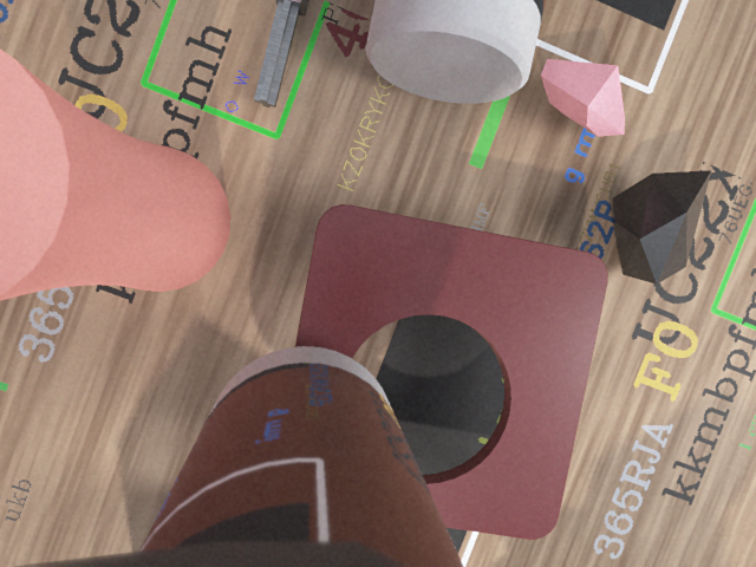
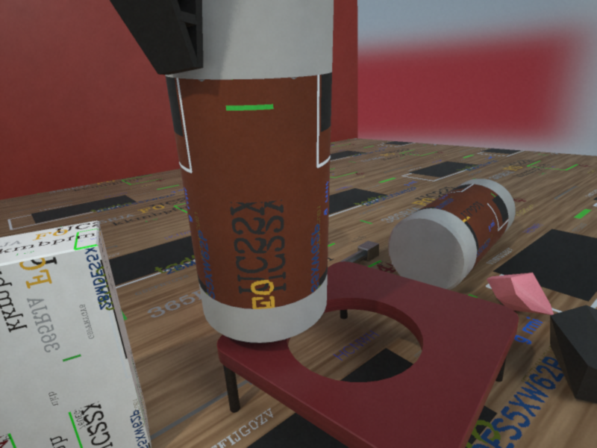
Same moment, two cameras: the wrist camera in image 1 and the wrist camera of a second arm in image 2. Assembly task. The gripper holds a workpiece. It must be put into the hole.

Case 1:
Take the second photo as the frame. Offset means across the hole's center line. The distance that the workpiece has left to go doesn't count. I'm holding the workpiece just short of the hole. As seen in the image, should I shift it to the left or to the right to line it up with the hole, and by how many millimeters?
To the right, 39.7 mm
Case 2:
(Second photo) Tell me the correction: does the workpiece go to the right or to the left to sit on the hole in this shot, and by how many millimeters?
To the right, 39.7 millimeters
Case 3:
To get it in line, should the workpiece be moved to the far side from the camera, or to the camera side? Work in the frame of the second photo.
To the camera side, 14.9 mm.
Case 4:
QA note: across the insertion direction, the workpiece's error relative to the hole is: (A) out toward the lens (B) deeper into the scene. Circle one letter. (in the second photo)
B
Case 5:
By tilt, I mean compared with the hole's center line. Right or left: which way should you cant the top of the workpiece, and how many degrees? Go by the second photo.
Left, 2 degrees
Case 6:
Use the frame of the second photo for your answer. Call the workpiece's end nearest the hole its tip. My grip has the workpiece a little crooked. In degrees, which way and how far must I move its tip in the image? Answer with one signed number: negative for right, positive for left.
-2°
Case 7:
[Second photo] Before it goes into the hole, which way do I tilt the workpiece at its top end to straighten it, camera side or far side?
Far side
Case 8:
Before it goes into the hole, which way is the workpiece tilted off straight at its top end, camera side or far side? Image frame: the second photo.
Camera side
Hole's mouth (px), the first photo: (426, 400)
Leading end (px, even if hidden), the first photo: (303, 432)
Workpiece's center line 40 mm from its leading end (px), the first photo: (302, 507)
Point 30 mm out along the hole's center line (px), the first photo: (444, 432)
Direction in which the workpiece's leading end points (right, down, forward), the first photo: [-0.15, -0.13, 0.98]
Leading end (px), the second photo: (265, 301)
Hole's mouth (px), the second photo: (353, 332)
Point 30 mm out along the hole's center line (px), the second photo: (352, 273)
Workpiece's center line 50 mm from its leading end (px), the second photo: (259, 205)
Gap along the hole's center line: 9.5 mm
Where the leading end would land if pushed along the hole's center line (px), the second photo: (267, 318)
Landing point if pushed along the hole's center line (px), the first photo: (306, 422)
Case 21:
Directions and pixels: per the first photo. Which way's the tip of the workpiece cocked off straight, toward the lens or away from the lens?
Toward
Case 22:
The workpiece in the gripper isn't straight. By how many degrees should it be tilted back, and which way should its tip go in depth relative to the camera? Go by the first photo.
5°, tip away from the camera
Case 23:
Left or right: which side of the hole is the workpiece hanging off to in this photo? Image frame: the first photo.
left
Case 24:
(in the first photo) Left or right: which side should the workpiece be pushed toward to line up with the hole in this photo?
right
